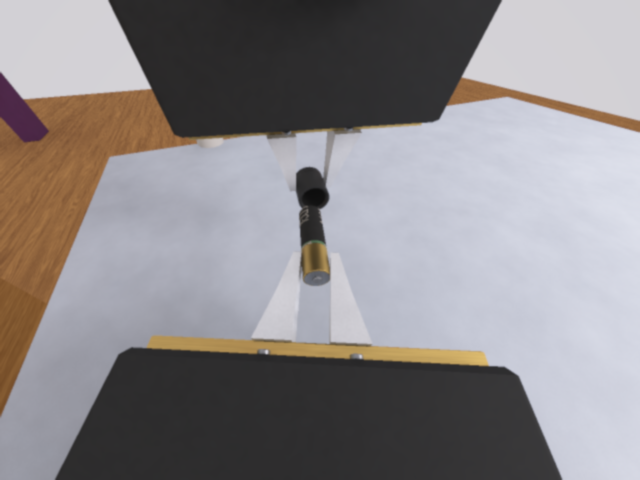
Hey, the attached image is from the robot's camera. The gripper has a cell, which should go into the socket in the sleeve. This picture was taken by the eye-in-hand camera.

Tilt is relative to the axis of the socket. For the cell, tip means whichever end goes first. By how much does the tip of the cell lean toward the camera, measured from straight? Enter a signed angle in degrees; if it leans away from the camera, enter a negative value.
-5°
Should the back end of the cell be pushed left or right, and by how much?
Right, 6°
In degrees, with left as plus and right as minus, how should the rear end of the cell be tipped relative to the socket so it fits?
-6°
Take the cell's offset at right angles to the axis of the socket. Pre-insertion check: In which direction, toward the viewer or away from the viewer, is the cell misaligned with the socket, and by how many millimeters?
Toward the viewer, 2.8 mm
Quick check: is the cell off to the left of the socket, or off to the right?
It's off to the left.
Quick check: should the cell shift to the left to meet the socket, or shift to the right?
It should shift to the right.
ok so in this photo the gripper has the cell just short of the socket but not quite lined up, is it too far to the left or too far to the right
too far to the left
